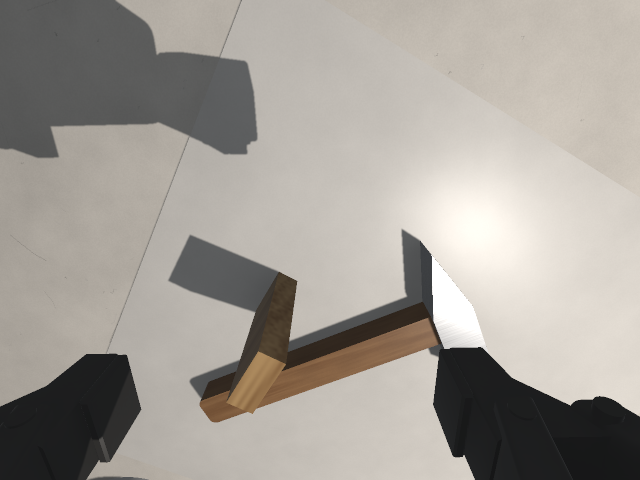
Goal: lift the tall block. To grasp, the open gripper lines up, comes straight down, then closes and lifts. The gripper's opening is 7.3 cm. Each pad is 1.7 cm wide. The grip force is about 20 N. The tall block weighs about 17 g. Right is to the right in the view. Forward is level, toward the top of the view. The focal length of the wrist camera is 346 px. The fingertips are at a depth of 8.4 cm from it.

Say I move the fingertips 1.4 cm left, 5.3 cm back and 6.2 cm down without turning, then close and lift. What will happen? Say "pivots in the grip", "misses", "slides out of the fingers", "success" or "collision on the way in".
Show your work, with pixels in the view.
Open fingertips: [192, 375] and [349, 372]
Their height above the table: 6.0 cm
Way in: clear.
The fingers overlap it by 1.4 cm from their tips.
Width at the pads: 2.1 cm
Once gripped, the pads press on it head-on.
Weight: about 17 g
Center of mass: [267, 331], 0.8 cm horizontally from the middle of where it's gripped
The pads can hold that.
Answer: success
